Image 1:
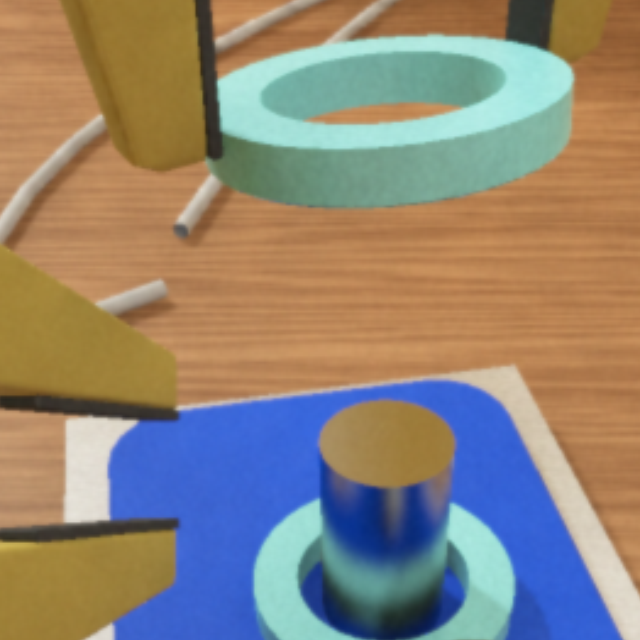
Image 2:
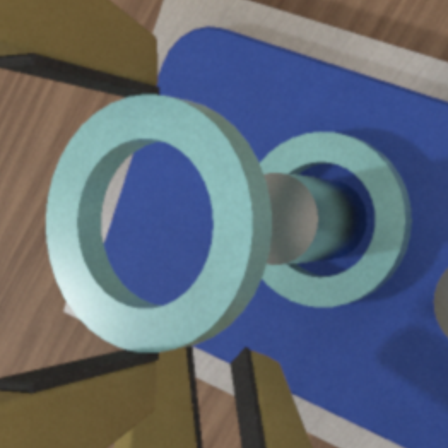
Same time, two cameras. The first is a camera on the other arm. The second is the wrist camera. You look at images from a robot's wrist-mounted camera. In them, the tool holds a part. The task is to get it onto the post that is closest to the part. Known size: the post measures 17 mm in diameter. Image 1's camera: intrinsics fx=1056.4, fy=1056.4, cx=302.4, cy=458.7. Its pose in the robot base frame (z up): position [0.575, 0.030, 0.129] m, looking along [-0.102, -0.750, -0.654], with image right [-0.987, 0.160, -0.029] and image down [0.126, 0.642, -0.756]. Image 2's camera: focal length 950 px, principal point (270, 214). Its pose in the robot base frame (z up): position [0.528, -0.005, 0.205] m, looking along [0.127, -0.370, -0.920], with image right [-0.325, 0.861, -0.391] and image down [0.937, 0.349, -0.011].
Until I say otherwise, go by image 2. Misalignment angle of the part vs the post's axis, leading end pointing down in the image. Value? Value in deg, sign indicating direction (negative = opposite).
-0.4

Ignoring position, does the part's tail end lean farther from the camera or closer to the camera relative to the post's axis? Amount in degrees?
farther, 7.0°

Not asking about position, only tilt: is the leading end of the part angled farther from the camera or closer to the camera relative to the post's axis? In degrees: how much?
closer, 7.0°

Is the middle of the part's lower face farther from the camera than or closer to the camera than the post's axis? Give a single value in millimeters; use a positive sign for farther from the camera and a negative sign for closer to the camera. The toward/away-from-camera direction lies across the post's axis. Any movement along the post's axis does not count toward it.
0.7

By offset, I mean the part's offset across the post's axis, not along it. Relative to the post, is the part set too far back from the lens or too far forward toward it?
Too far back from the lens, 0.7 mm.

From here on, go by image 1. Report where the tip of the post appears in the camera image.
(387, 441)

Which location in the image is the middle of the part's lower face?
(384, 140)

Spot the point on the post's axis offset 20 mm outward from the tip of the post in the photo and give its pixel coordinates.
(391, 304)

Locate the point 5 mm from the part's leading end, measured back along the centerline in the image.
(382, 89)

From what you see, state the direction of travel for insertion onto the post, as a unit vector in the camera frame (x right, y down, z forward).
[0.03, 0.76, 0.65]

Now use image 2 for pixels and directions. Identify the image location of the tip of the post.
(274, 218)

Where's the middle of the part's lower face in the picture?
(165, 223)

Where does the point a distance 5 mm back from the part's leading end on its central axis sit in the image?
(144, 223)

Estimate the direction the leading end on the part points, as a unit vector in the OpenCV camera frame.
[0.50, 0.00, 0.87]

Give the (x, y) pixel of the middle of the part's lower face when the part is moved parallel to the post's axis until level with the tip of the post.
(270, 223)

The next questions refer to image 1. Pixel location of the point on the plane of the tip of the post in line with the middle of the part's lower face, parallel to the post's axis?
(377, 440)

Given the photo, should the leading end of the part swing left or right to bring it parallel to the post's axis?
left

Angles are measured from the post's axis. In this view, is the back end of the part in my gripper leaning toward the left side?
Yes
